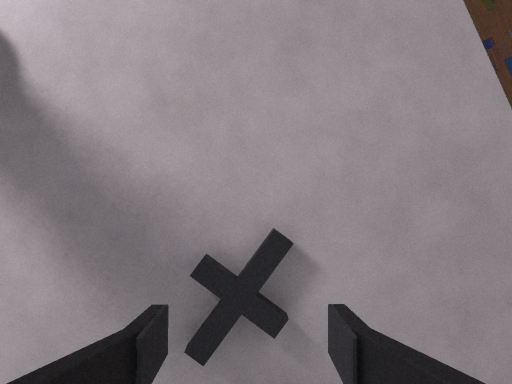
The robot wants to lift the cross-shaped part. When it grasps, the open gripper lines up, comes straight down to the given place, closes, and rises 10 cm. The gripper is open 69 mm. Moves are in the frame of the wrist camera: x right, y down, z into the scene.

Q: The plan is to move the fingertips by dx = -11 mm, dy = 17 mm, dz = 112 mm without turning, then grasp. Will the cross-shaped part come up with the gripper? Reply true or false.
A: true

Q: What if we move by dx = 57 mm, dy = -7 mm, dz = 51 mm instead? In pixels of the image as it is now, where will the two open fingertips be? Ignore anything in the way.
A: (289, 282) and (408, 282)

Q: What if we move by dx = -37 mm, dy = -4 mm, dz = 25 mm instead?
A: (106, 302) and (243, 301)

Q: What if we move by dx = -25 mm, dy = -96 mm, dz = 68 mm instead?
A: (155, 133) and (265, 133)

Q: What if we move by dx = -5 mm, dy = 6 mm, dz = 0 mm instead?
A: (155, 344) and (315, 343)

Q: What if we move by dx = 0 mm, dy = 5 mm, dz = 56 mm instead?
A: (192, 299) and (308, 299)

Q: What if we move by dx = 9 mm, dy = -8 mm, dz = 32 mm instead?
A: (200, 288) and (331, 288)

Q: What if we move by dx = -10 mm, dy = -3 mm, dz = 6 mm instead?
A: (149, 317) and (303, 316)
